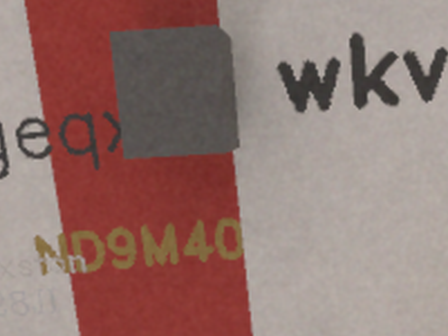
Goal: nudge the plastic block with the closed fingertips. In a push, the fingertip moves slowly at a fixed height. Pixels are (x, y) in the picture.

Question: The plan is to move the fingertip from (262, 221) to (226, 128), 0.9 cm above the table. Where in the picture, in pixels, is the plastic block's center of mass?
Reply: (180, 94)

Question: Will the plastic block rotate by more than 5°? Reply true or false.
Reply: true
